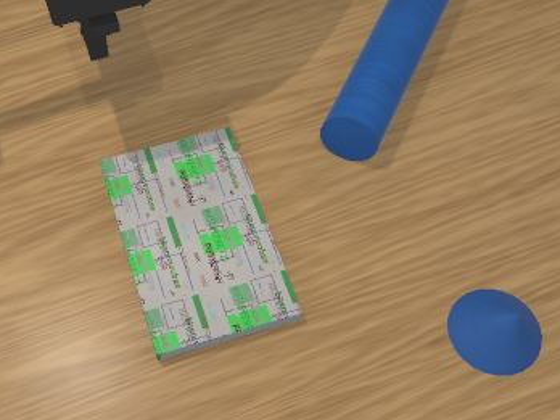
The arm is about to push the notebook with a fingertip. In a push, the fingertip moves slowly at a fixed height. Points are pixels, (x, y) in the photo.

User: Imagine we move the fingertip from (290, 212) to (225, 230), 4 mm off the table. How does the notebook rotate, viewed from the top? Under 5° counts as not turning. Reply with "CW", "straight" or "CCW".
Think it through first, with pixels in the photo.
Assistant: In the photo, it goes mostly left.
The center of mass is at (195, 237).
The push's line passes through the center of mass.
Pushing left, through the center of mass, slides it with almost no turn.
Answer: straight
